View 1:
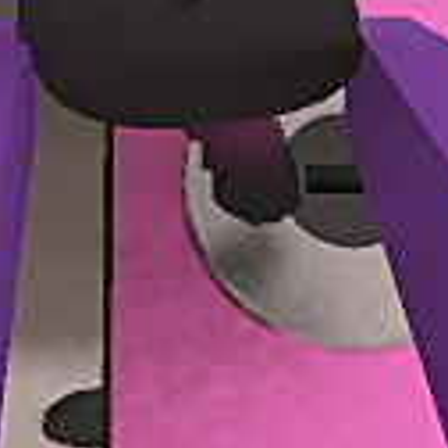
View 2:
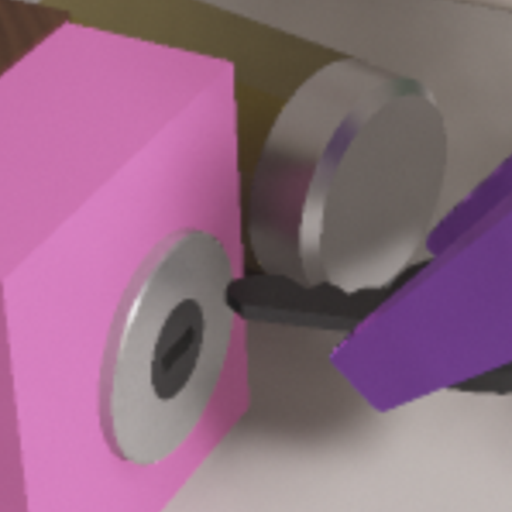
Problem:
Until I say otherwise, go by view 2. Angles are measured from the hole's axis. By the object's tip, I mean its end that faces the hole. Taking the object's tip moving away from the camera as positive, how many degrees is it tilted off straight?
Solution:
-11°

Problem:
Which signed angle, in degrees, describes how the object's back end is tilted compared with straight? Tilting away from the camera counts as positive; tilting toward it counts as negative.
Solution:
+11°

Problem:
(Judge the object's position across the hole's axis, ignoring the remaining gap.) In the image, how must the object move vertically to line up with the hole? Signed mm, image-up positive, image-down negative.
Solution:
-8.8 mm

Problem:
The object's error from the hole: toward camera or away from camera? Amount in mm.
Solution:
Away from camera, 3.4 mm.

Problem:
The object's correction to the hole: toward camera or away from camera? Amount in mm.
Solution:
Toward camera, 3.4 mm.

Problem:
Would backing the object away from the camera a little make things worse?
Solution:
Yes

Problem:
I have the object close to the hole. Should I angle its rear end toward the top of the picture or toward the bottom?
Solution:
Bottom
